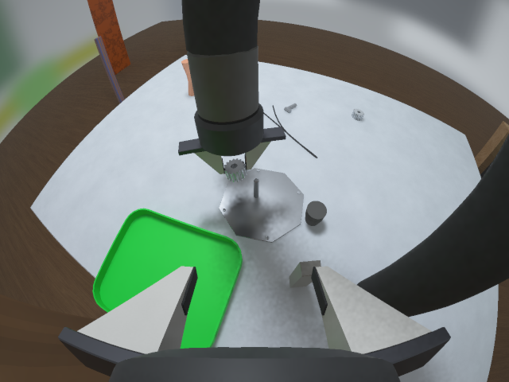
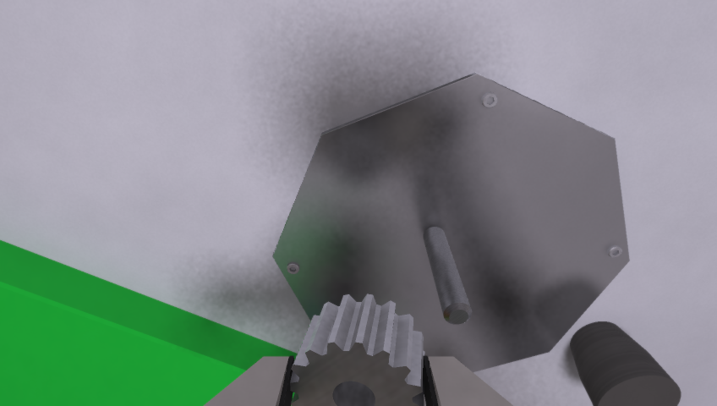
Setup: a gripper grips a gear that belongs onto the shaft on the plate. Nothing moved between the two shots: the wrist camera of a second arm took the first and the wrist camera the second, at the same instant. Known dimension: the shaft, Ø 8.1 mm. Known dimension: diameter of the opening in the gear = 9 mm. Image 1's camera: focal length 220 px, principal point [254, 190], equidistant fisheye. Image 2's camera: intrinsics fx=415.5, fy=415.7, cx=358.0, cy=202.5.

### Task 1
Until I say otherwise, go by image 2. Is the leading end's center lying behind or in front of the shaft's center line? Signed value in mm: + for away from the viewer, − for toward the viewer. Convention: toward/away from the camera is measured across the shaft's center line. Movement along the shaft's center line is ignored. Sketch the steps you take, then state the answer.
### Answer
Image 2: leading end at [365, 343], shaft at [458, 317]
Image 1: leading end at [236, 174], shaft at [256, 179]
Let g be the gap along the axis, d the offset away from image 2's camera, and s the offset to the right in image 2
s ≈ -25.3 mm
In image 2 it looks 0.7 mm out along the axis: 0.69 g + 0.71 d + 0.11 s = 0.7
In image 1 it looks 7.7 mm out along the axis: 0.59 g - 0.74 d + 0.31 s = 7.7
Solving: g = 14.6 mm, d = -9.3 mm
=> -9.3

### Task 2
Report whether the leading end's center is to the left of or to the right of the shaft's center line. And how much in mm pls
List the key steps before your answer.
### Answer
Leading end at [365, 343], shaft at [458, 317]
Gap along the axis ≈ 14.3 mm
Pushed straight on, it lands at [364, 304]
Its miss has a component of 91.0 px to the left
Scale that way ≈ 3.6 px/mm
Offset = 91.0 / 3.6 = 25.3 mm
=> left, 25.3 mm

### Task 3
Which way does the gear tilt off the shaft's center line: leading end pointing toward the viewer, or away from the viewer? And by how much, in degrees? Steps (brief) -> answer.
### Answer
Leading end at [365, 343]
10 mm back along its center line: [358, 374]
If it were straight, that would be at [365, 377]
The difference has a component of 4.0 px toward the viewer
At about 3.18 px/mm, that's 4.0 / 3.18 = 1.3 mm
Its rear end leans asin(1.3 / 10) = 7° that way, so its leading end points away from the viewer
=> away, 7°

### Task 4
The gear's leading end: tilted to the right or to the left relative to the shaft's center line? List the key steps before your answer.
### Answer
Leading end at [365, 343]
10 mm back along its center line: [358, 374]
If it were straight, that would be at [365, 377]
The difference has a component of 5.9 px to the left
At about 4.43 px/mm, that's 5.9 / 4.43 = 1.3 mm
Its rear end leans asin(1.3 / 10) = 7° that way, so its leading end points to the right
=> right
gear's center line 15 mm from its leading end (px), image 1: [234, 166]
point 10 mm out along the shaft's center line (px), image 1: [256, 175]
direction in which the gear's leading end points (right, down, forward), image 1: [0.17, 0.60, 0.78]
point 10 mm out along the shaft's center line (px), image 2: [467, 343]
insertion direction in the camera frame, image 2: [0.00, -0.46, 0.89]
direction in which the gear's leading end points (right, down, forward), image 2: [0.15, -0.36, 0.92]
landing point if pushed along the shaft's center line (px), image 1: [237, 180]
